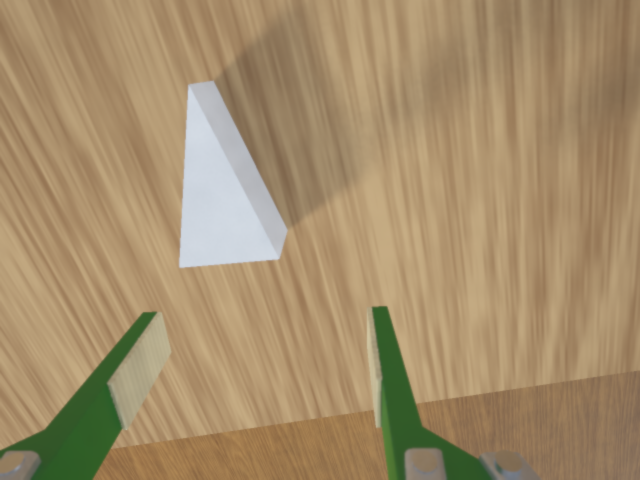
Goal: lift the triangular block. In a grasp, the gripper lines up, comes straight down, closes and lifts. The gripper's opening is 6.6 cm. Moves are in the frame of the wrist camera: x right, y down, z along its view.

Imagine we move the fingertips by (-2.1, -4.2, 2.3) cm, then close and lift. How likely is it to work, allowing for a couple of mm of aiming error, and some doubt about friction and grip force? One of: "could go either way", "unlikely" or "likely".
likely
